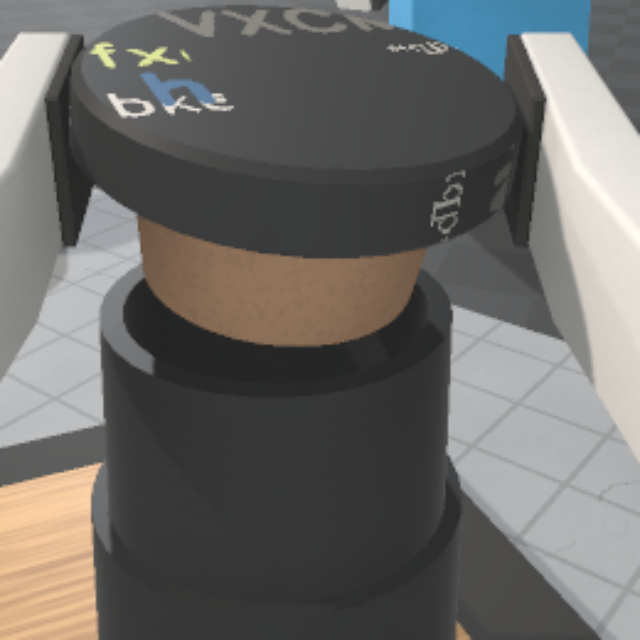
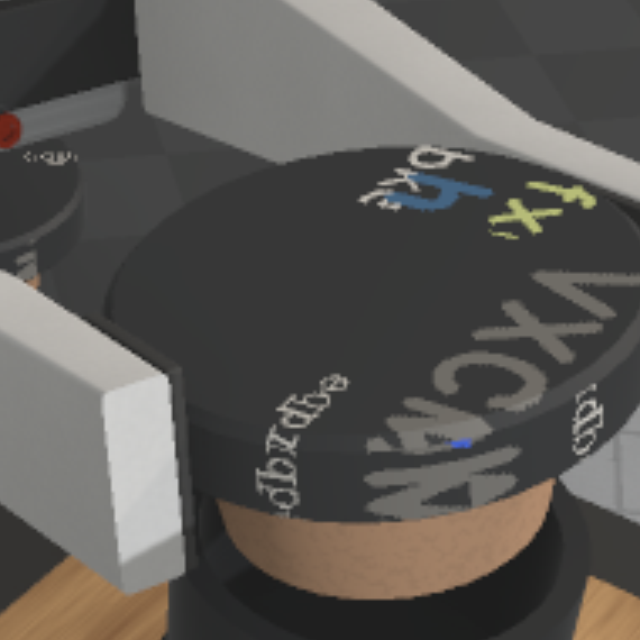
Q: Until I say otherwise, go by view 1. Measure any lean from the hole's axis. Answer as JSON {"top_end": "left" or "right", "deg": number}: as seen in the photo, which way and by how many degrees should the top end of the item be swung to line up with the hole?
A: {"top_end": "left", "deg": 6}

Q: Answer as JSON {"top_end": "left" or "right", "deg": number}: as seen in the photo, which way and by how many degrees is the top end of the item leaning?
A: {"top_end": "right", "deg": 6}

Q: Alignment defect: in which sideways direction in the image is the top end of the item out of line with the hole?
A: Right

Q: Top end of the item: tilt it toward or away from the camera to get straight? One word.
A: away

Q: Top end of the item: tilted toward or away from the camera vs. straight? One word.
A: toward

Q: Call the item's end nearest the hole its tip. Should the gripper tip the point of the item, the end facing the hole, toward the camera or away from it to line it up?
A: Toward the camera
